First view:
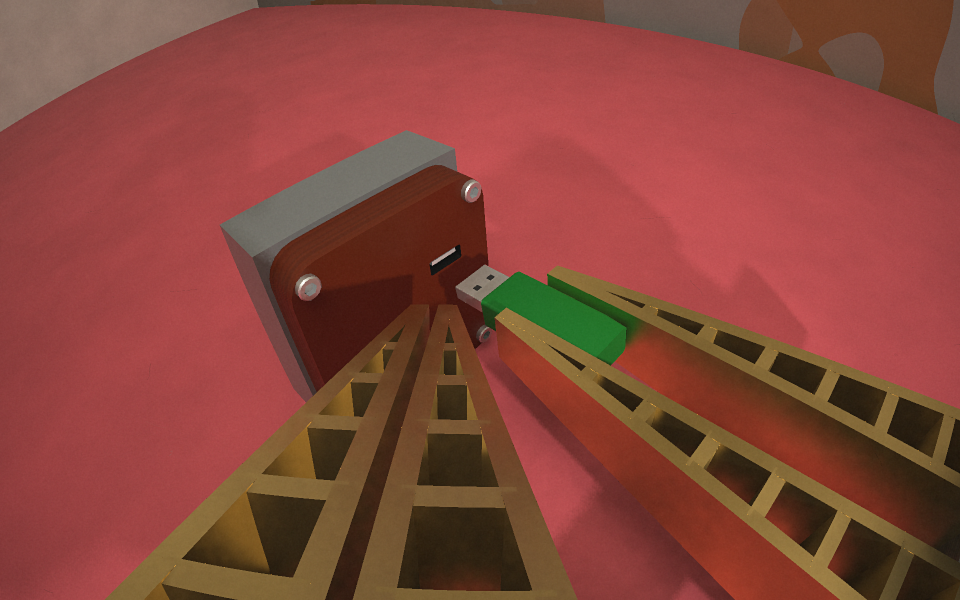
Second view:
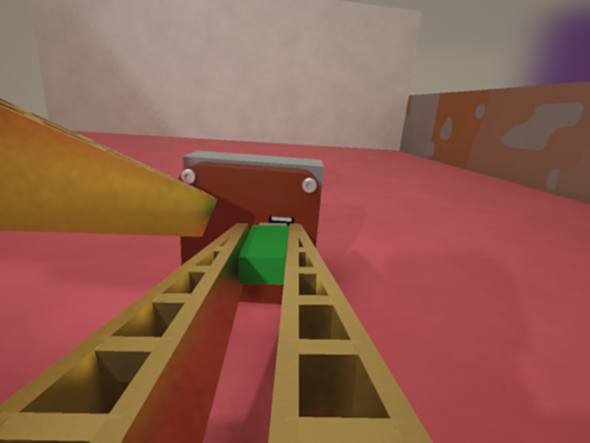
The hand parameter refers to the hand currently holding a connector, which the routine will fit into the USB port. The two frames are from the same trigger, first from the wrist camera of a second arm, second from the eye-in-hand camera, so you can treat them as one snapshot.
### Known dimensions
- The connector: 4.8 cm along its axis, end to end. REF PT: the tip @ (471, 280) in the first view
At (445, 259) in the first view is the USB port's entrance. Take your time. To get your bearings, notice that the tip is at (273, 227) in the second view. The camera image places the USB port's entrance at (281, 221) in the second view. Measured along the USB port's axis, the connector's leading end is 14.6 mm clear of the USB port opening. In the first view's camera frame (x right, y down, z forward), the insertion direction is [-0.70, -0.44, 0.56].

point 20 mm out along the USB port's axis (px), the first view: (492, 287)
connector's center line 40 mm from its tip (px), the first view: (583, 342)
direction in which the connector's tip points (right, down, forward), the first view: [-0.69, -0.40, 0.60]
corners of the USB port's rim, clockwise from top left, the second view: (268, 215), (294, 217), (293, 227), (268, 225)
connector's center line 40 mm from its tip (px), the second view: (264, 261)
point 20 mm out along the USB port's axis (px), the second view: (279, 236)
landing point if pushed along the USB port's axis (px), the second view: (275, 217)
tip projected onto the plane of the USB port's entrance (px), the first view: (437, 260)
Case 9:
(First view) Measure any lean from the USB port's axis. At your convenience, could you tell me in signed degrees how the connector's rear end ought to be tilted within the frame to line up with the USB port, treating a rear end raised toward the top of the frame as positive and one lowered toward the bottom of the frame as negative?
-2°
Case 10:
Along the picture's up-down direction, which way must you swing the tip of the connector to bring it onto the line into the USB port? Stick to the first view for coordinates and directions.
Upward
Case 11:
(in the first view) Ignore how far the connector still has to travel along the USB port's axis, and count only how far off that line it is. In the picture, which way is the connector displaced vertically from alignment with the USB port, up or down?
Down
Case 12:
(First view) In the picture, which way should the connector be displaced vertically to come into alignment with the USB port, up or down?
Up
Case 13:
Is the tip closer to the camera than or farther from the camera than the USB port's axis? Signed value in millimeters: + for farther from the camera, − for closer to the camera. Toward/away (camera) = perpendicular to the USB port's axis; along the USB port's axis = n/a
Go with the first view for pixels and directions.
-3.2
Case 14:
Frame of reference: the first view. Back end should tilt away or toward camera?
away
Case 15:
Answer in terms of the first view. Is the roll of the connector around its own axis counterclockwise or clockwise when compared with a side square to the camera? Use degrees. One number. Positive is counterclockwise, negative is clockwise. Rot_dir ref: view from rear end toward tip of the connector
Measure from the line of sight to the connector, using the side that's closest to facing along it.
-35
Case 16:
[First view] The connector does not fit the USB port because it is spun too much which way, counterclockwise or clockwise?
counterclockwise
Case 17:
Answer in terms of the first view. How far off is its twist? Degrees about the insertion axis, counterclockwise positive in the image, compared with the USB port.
+4
